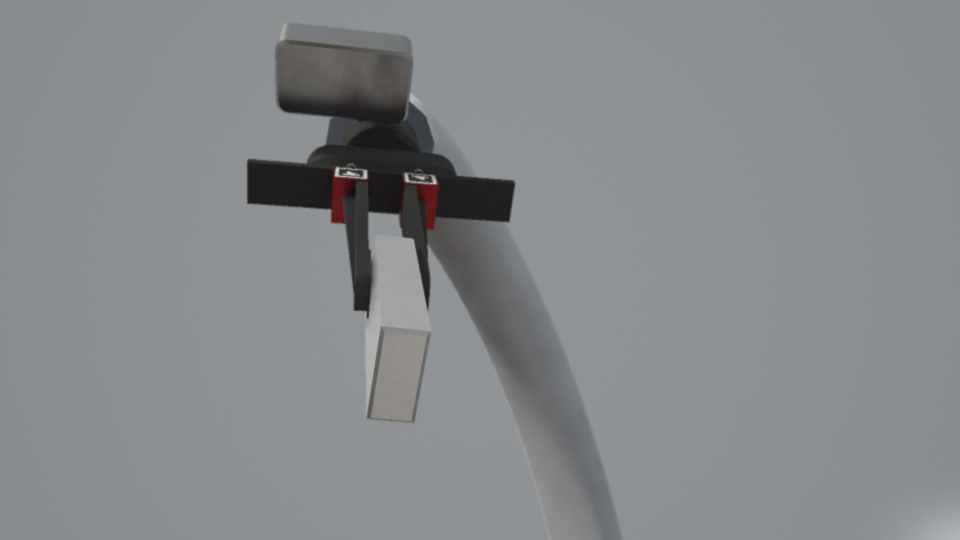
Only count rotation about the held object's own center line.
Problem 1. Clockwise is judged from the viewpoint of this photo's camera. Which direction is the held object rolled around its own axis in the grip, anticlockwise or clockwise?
Clockwise
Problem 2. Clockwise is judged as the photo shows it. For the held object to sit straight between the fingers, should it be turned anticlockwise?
Yes
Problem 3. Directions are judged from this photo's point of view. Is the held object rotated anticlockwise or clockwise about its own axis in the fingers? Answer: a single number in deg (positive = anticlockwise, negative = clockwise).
-4
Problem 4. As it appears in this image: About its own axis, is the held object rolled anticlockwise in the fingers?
No
